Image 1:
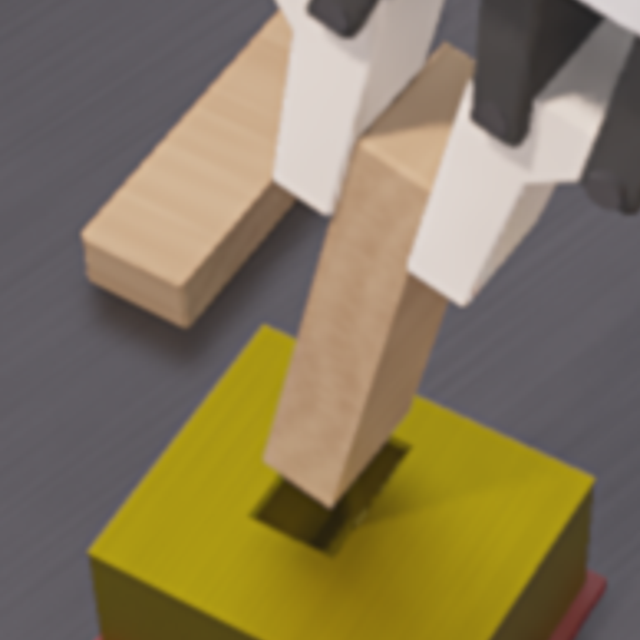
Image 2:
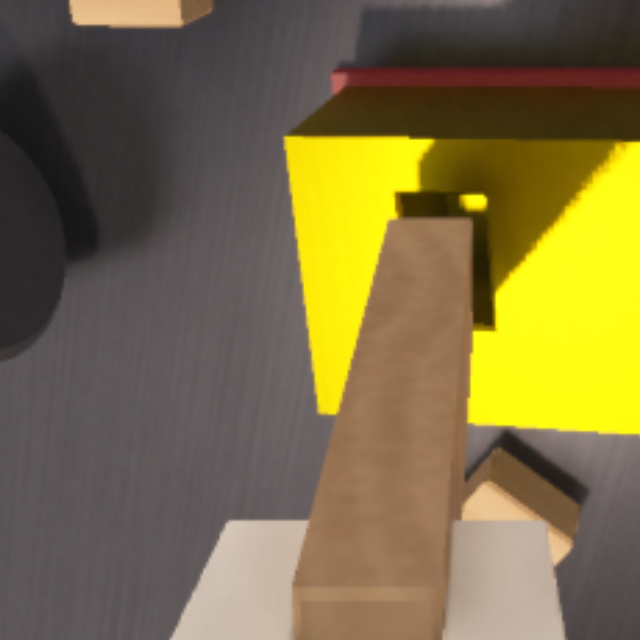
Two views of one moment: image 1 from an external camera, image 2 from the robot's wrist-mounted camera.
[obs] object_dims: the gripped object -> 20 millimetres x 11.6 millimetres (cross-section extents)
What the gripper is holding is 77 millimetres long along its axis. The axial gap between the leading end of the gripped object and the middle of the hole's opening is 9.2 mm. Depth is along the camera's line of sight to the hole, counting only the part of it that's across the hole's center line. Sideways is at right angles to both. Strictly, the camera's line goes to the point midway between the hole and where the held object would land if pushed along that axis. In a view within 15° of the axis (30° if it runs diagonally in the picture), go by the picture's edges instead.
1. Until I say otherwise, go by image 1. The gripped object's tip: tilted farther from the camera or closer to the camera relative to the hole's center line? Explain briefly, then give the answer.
Tip at (335, 438)
50 mm back along its center line: (399, 240)
If it were straight, that would be at (328, 206)
The difference has a component of 31.2 px closer to the camera
At about 5.96 px/mm, that's 31.2 / 5.96 = 5.2 mm
Its tail end leans asin(5.2 / 50) = 6° that way, so its tip points farther from the camera
So: Farther
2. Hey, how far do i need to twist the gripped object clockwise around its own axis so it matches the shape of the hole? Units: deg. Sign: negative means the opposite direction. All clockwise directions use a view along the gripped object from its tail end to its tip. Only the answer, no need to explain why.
-3
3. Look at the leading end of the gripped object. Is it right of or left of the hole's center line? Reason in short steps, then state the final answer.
Tip at (335, 438), hole at (330, 481)
Gap along the axis ≈ 9.2 mm
Pushed straight in, it lands at (337, 476)
Its miss has a component of 6.4 px right
Scale that way ≈ 6.94 px/mm
Offset = 6.4 / 6.94 = 0.9 mm
So: Right
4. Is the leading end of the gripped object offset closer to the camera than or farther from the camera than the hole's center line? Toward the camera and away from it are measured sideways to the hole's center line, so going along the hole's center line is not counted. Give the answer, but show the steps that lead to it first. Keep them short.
Image 1: tip at (335, 438), hole at (330, 481)
Image 2: tip at (431, 281), hole at (446, 262)
Let g be the gap along the axis, d the offset away from image 1's camera, and s the offset to the right in image 1
s ≈ 0.9 mm
In image 1 it looks 6.0 mm out along the axis: 0.58 g + 0.81 d = 6.0
In image 2 it looks 3.4 mm out along the axis: 0.49 g - 0.37 d - 0.79 s = 3.4
Solving: g = 9.1 mm, d = 0.9 mm
So: Farther
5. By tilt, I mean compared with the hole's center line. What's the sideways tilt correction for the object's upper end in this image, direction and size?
Left, 10°
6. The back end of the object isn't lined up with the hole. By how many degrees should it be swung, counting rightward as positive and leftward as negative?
-10°
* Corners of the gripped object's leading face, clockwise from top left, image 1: (343, 375), (401, 415), (328, 503), (269, 462)
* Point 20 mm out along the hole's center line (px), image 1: (328, 396)
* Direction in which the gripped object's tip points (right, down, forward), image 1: [-0.16, 0.54, 0.82]
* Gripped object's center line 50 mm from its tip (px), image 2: (400, 491)
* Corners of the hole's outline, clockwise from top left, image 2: (398, 195), (483, 197), (492, 327), (410, 323)
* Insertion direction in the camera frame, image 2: [0.21, -0.33, 0.92]
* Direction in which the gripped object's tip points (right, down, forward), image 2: [0.00, -0.32, 0.95]
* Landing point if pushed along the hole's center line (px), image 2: (447, 255)
